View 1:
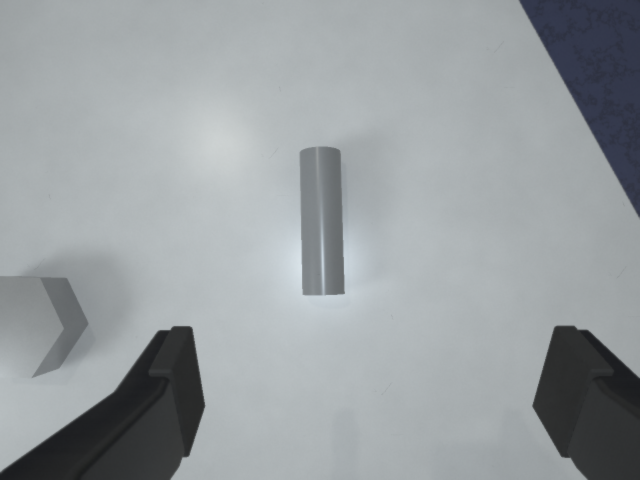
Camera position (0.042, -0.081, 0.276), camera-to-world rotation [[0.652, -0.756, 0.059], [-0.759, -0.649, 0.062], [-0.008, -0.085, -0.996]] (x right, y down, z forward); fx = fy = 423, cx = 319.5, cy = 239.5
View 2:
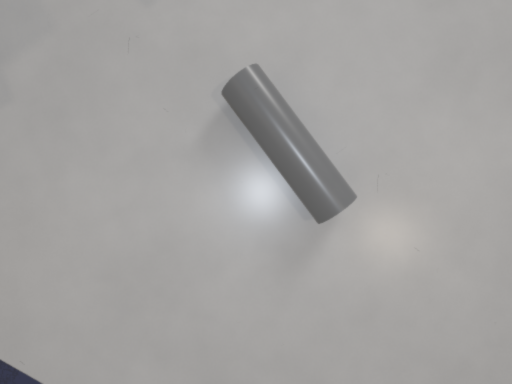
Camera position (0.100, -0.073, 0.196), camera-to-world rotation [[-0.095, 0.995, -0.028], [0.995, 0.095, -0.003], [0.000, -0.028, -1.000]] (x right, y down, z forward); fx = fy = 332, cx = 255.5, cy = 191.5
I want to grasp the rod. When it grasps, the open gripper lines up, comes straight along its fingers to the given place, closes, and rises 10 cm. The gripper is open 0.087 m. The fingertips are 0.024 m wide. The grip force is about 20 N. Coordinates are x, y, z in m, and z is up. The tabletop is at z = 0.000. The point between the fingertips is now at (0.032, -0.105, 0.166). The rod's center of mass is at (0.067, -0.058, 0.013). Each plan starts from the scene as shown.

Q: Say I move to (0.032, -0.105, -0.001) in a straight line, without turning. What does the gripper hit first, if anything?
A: The table

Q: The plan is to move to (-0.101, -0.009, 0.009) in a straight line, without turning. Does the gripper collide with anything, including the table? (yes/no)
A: yes

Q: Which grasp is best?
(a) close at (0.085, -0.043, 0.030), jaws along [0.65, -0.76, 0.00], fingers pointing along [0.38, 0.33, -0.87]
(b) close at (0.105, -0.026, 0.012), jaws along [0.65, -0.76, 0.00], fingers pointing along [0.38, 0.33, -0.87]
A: (b)

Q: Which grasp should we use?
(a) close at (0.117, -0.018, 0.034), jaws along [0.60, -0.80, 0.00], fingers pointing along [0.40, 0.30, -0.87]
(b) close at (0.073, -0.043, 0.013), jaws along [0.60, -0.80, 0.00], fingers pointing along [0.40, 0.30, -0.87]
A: (b)

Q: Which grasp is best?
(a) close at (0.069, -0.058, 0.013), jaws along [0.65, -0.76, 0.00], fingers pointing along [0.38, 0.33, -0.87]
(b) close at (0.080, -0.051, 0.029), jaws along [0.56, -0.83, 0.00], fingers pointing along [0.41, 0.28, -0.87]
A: (a)

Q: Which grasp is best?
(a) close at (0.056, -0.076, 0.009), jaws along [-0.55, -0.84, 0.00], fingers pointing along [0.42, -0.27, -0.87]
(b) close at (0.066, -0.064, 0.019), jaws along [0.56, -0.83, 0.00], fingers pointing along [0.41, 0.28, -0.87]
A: (b)

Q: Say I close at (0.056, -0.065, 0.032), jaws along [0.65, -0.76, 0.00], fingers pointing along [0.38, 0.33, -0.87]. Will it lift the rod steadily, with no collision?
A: No.

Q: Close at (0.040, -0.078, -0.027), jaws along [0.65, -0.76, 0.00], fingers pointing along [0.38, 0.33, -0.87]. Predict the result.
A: A finger hits the table on the way in.
